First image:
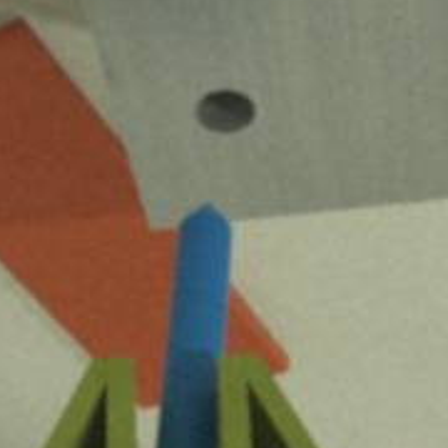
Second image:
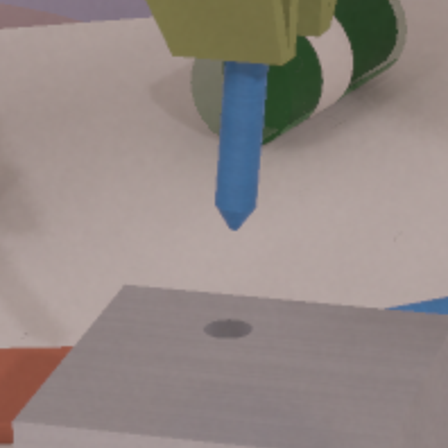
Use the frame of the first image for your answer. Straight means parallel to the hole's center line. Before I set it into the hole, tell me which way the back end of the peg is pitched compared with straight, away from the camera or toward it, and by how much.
Toward the camera by 4°
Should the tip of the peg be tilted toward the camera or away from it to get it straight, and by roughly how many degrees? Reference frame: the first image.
Toward the camera, 4°
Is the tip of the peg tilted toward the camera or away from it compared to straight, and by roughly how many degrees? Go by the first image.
Away from the camera, 4°
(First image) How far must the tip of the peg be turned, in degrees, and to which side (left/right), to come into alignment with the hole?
3 degrees, left
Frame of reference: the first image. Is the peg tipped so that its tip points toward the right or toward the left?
Its tip points toward the right.
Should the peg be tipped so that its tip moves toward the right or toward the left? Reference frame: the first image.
Its tip should move toward the left.
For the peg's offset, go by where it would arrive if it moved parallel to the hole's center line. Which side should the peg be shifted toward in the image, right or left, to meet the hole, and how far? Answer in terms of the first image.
Right, 1.8 mm
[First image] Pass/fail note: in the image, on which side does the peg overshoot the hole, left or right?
Left
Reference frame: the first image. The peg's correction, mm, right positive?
1.8 mm
